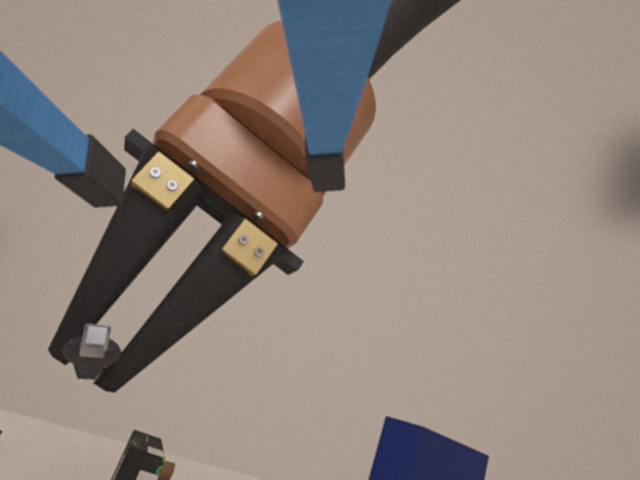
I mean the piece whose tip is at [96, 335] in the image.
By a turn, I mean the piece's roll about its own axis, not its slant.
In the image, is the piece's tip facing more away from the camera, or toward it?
Toward
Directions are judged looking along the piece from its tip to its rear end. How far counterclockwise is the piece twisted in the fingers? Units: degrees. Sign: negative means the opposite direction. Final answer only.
28
